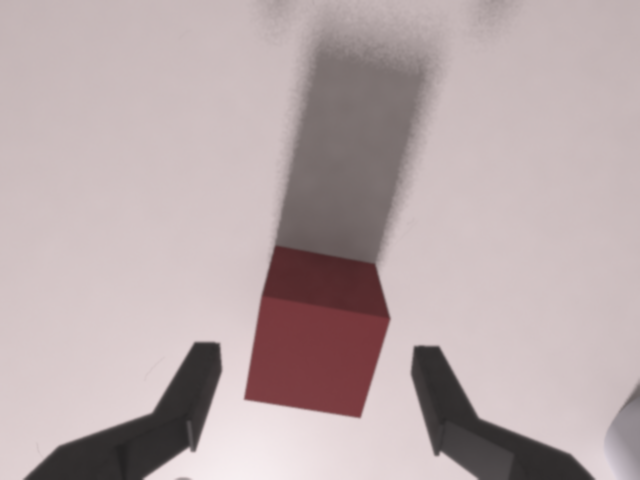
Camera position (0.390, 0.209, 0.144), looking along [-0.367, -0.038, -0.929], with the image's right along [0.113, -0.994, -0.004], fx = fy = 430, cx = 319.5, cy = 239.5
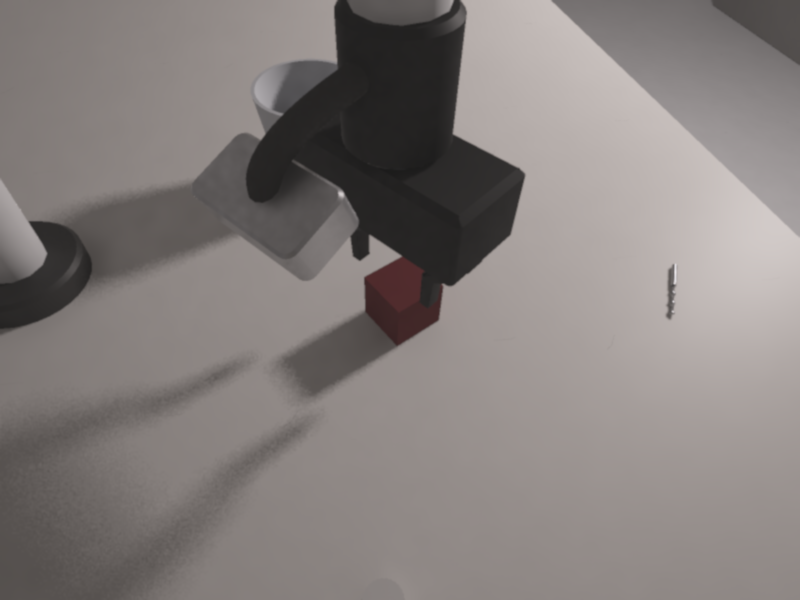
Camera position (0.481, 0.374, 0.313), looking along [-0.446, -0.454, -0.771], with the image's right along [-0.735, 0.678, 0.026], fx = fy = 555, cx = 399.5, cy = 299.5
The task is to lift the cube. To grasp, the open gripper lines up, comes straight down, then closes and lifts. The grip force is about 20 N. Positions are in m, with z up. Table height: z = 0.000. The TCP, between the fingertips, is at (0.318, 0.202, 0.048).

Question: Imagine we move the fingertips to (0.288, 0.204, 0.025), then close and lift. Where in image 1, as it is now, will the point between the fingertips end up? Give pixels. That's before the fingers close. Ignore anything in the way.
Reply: (303, 387)

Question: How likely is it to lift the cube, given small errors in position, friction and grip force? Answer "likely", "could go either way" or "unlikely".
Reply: unlikely

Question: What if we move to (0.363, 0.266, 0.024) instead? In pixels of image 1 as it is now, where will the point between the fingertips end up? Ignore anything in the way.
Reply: (105, 146)

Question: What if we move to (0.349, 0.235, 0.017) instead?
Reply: (220, 200)

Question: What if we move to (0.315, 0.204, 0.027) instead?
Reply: (310, 323)

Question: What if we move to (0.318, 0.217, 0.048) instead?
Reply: (259, 352)
